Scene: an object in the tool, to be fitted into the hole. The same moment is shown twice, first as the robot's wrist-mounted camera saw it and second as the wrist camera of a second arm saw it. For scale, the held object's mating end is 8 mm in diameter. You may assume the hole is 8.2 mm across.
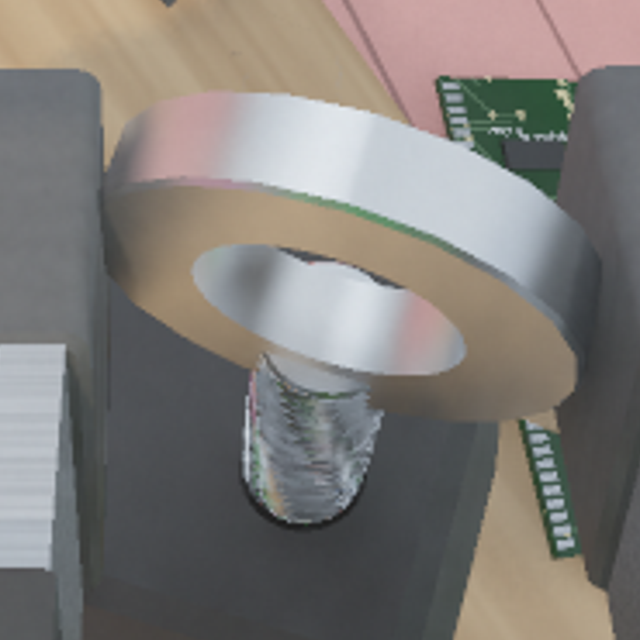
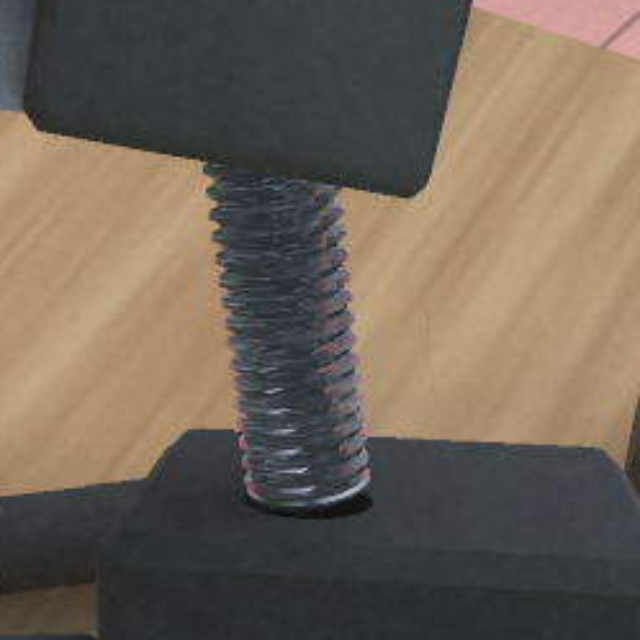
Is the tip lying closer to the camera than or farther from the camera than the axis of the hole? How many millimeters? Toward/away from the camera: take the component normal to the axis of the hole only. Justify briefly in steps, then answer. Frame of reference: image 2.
Image 2: tip at (308, 487), hole at (307, 499)
Image 1: tip at (303, 465), hole at (302, 471)
Let g be the gap along the axis, d the offset away from image 2's camera, and s the offset to the right in image 2
s ≈ 0.0 mm
In image 2 it looks 0.8 mm out along the axis: 0.96 g + 0.28 d = 0.8
In image 1 it looks 0.0 mm across the axis (right is positive): -0.96 d + 0.29 s = 0.0
Solving: g = 0.8 mm, d = 0.0 mm
=> 0.0 mm
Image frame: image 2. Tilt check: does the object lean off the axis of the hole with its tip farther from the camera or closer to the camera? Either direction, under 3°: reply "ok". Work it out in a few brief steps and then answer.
If it were straight, the object would be seen about 74° from end-on
It's seen about 67° from end-on
Its tail end leans 74 - 67 = 7° closer to the camera, so its tip points farther from the camera
=> farther
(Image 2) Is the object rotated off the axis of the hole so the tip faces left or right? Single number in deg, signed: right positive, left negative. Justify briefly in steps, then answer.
Tip at (308, 487)
10 mm back along its center line: (290, 334)
If it were straight, that would be at (314, 328)
The difference has a component of 24.0 px left
At about 16.64 px/mm, that's 24.0 / 16.64 = 1.4 mm
Its tail end leans asin(1.4 / 10) = 8° that way, so its tip points right
=> 8
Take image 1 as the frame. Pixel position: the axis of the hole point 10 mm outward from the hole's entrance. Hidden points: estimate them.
(297, 398)
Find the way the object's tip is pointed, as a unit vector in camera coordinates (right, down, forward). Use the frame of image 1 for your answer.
[0.01, 0.52, 0.86]
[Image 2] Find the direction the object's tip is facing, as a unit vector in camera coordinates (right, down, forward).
[0.13, 0.90, 0.41]
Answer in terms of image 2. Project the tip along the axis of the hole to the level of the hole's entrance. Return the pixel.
(308, 500)
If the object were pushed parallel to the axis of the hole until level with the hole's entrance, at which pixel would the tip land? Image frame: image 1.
(303, 470)
